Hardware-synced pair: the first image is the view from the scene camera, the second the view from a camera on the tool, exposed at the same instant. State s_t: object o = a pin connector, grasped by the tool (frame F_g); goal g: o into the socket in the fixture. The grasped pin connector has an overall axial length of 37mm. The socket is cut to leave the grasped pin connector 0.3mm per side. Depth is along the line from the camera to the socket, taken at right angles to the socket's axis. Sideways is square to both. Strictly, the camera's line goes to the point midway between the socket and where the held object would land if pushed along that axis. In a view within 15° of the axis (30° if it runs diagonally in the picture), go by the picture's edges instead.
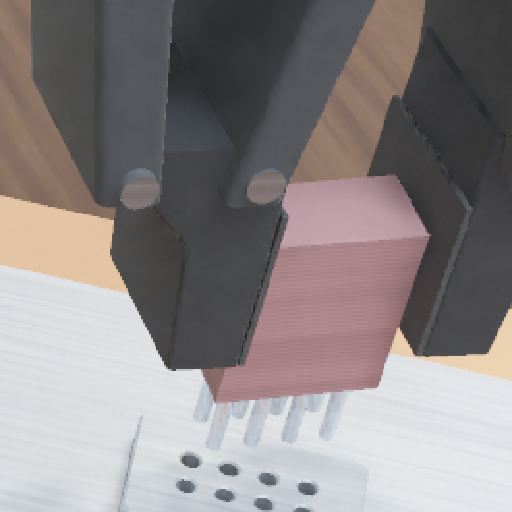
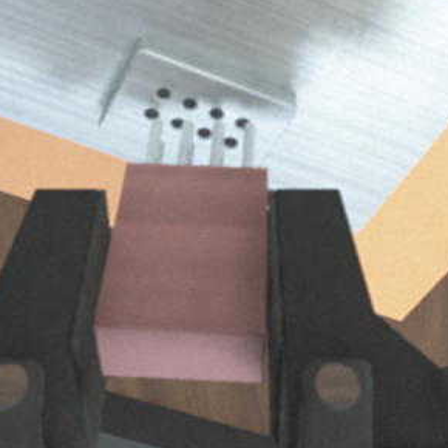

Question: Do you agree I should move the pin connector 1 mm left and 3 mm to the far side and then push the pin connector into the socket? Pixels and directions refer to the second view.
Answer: Not yet. Swing the pin connector's tail end 3.4° to the near side, pivoting on its tip. Twist it 25.6° clockwise, as seen from its tail end. Then make that move, and push it straight in.

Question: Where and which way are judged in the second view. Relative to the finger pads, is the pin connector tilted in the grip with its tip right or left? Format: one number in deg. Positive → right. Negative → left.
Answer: 2.8
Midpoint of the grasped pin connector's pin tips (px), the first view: (263, 426)
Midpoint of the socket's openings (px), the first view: (246, 485)
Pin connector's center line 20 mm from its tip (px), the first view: (297, 314)
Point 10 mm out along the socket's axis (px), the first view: (264, 428)
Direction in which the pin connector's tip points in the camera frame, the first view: [-0.03, 0.69, 0.73]
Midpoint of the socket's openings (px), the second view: (197, 119)
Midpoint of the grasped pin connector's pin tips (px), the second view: (204, 135)
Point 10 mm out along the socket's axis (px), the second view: (193, 161)
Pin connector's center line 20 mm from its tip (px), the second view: (193, 239)
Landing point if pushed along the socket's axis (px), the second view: (206, 105)
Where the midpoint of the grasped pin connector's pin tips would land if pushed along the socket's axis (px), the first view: (250, 467)
